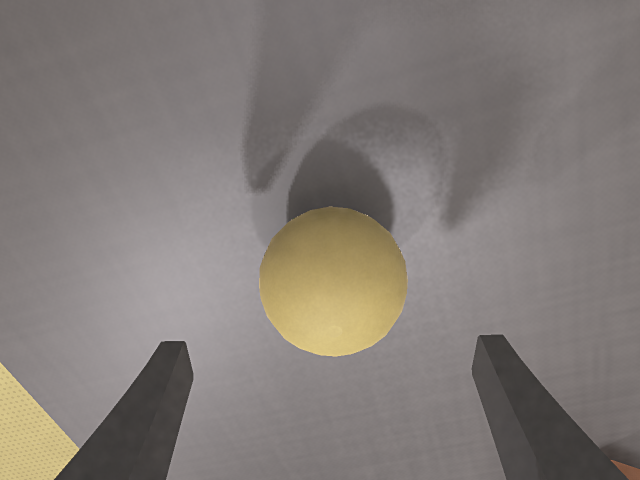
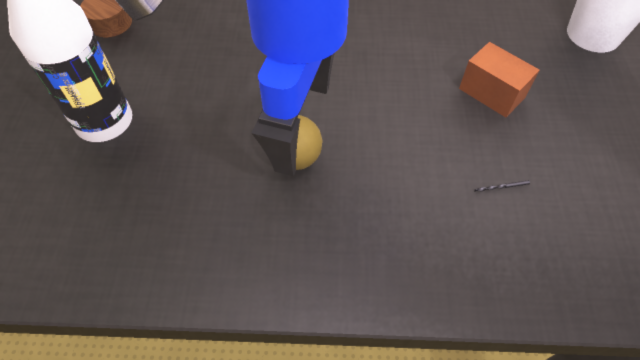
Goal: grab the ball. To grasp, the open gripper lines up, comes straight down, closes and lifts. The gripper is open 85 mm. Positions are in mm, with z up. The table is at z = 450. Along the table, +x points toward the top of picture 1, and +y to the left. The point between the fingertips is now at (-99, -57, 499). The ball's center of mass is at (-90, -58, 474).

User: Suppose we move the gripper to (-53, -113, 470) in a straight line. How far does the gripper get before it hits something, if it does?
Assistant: About 32 mm
